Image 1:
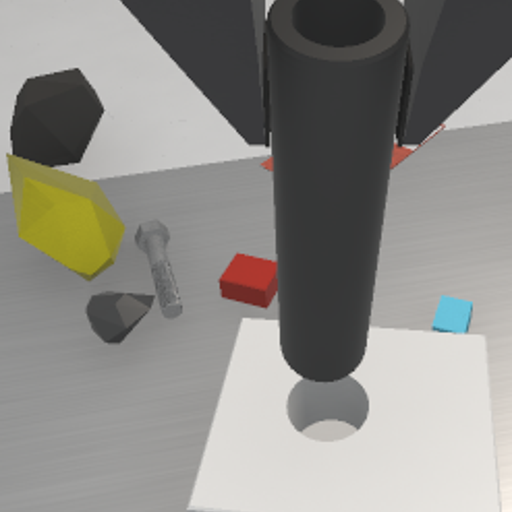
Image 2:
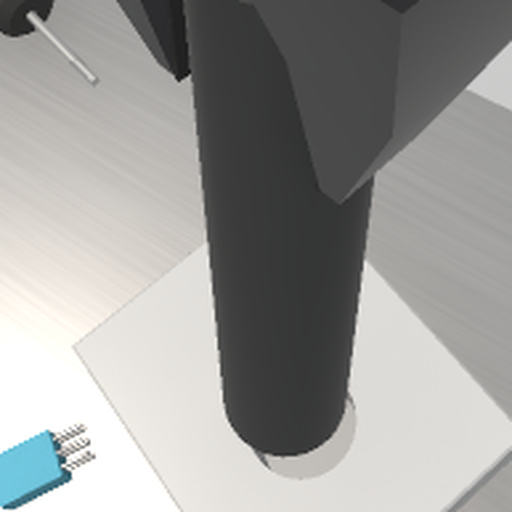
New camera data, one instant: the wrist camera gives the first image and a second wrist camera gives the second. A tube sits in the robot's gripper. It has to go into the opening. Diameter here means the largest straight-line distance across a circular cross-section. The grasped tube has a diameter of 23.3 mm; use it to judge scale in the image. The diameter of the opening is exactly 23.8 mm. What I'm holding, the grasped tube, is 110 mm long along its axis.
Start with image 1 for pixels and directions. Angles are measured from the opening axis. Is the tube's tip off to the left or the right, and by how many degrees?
The left, 3°
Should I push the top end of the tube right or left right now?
Left
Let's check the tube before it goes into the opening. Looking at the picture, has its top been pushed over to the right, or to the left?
Right
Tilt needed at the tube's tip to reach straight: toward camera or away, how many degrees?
Toward, 15°
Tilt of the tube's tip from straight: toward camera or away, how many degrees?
Away, 15°
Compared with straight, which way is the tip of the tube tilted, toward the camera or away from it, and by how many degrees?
Away from the camera, 15°
